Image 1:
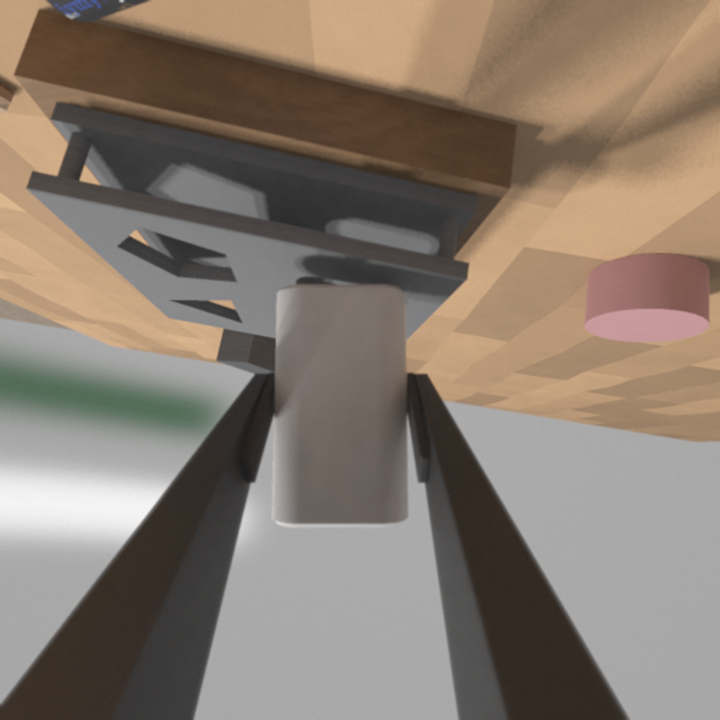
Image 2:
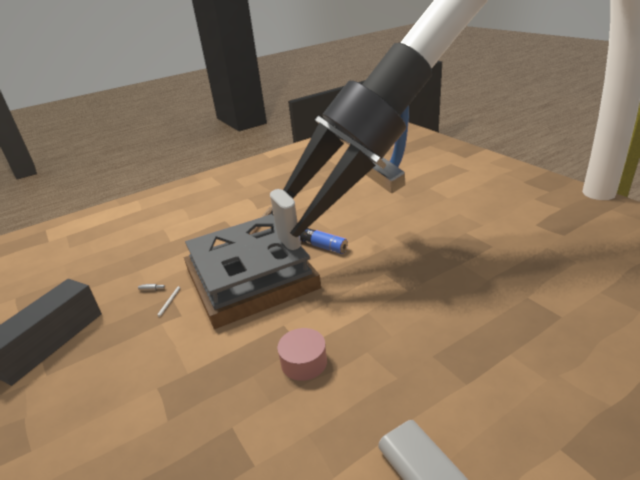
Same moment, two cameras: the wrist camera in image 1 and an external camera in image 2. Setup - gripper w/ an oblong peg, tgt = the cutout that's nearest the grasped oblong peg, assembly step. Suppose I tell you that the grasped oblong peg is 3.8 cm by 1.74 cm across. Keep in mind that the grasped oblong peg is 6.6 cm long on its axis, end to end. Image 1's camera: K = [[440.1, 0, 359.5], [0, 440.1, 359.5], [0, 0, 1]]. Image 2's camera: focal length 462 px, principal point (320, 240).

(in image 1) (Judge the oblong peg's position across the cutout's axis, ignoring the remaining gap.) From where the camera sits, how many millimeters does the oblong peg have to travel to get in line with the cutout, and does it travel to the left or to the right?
3 mm, to the right
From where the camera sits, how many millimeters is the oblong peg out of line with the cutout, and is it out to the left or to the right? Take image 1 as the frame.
3 mm, to the left
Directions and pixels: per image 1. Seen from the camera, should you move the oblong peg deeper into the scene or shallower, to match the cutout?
Deeper
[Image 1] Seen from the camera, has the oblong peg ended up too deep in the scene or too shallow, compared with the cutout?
Too shallow
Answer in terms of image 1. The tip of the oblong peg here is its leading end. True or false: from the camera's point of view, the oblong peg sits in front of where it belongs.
True
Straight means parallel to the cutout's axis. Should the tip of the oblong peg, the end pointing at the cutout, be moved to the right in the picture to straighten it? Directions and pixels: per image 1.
Yes
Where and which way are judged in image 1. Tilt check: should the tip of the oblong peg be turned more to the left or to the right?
right
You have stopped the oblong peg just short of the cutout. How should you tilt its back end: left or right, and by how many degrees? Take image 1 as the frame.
Left, 10°
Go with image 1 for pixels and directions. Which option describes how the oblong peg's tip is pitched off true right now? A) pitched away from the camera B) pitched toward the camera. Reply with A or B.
B
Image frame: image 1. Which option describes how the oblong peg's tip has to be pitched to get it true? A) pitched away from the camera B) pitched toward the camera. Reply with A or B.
A
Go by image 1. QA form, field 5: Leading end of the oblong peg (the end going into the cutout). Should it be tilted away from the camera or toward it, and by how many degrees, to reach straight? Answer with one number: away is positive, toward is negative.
4°
